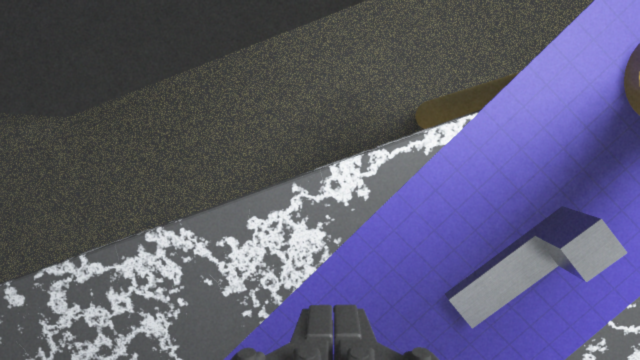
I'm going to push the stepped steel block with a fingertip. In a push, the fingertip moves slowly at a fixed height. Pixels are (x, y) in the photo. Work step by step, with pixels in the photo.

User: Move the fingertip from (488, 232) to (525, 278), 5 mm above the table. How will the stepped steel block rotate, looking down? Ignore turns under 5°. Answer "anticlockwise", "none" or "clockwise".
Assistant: Center of mass: (543, 257)
Looking along the push, its line passes 22 mm right of the center of mass.
Pushing on the right turns it counterclockwise.
Answer: anticlockwise
